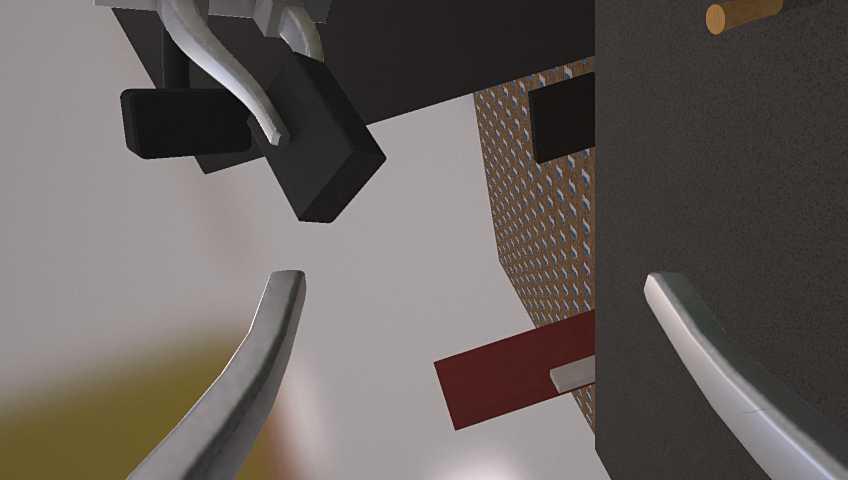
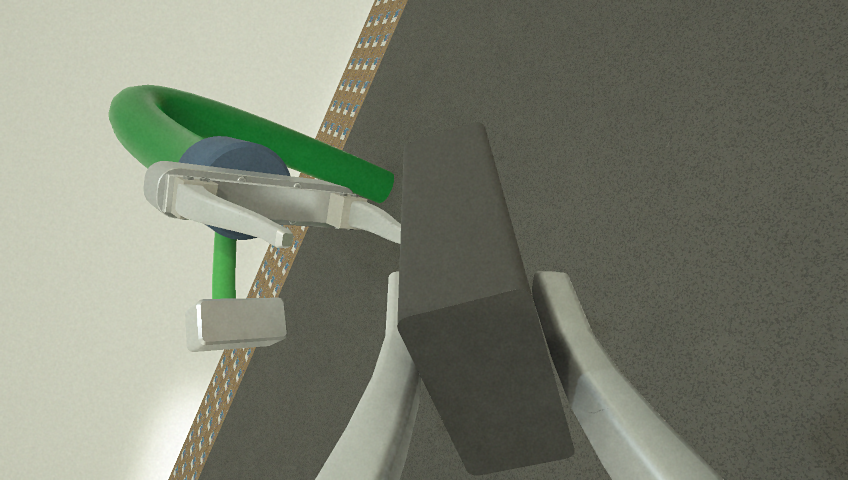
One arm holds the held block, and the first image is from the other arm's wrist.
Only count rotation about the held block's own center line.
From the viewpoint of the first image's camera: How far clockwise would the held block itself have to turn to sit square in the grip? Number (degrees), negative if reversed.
-19
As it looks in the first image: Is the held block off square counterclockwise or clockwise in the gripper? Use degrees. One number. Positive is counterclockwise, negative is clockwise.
-19
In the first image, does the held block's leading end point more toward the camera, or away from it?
toward
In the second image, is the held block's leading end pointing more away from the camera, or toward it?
away
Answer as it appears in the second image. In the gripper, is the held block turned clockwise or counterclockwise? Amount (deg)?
19 deg counterclockwise
